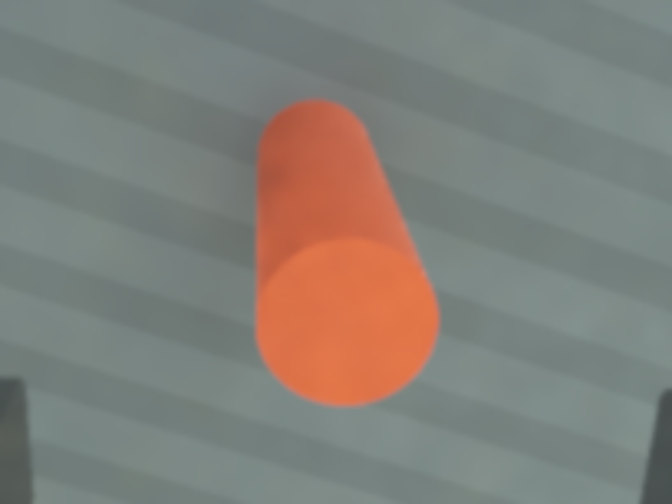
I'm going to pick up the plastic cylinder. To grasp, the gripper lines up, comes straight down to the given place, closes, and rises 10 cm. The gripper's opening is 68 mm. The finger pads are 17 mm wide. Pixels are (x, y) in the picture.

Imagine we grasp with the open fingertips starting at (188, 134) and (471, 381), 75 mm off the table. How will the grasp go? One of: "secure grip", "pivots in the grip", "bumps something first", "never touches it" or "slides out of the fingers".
secure grip
